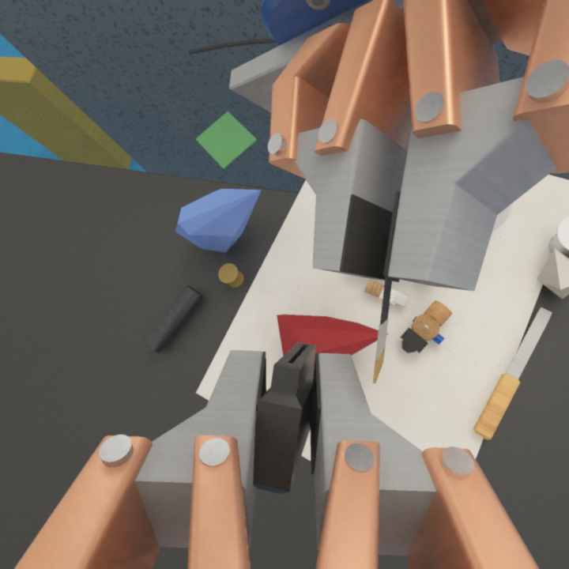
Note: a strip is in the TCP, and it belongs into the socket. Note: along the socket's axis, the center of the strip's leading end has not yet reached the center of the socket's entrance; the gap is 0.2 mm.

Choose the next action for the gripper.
Swing the strip's rear end 2° to the right, pivoting on its leading end. Roll it 7° anticlockwise, as seen from its rear end. Shift the strip 16.9 mm to the left and 5.8 mm away from the viewer. Then guide it straight in.
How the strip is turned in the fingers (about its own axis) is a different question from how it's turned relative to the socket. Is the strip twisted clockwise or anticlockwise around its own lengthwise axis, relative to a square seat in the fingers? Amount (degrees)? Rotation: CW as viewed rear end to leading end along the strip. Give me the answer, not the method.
anticlockwise, 27°
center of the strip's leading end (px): (378, 370)
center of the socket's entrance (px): (298, 352)
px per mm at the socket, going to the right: 4.5
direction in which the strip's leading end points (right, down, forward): [-0.11, 0.99, 0.00]
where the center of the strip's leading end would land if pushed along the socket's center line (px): (378, 372)
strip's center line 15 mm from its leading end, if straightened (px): (390, 295)
